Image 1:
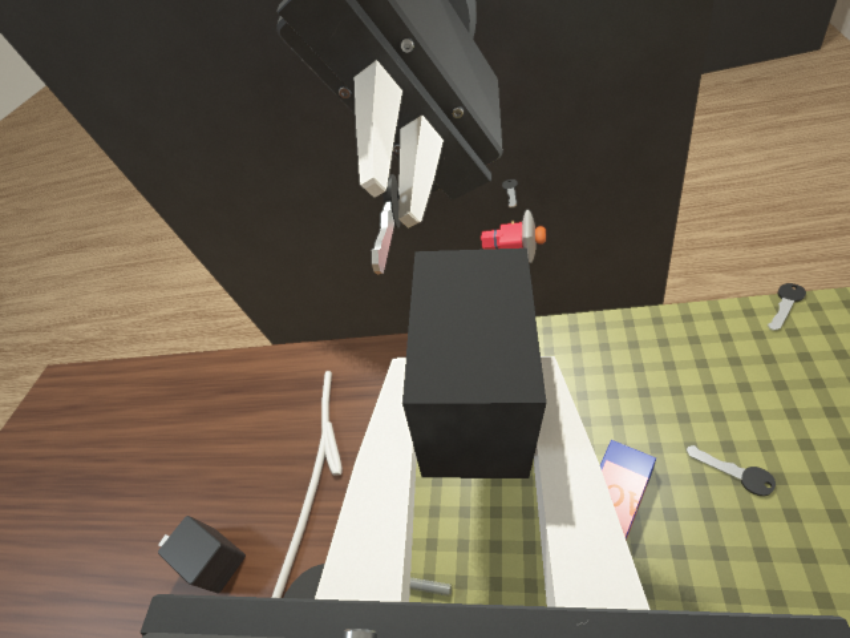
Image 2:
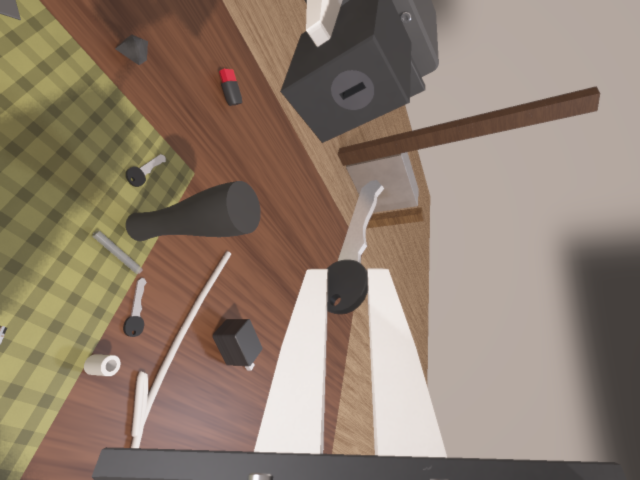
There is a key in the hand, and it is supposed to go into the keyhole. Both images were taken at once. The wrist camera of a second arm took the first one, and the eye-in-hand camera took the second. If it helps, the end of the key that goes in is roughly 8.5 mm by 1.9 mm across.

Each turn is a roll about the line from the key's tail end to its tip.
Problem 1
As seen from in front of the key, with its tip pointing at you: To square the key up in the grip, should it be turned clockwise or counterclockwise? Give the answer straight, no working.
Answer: counterclockwise
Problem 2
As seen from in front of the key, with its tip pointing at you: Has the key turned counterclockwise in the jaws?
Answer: no
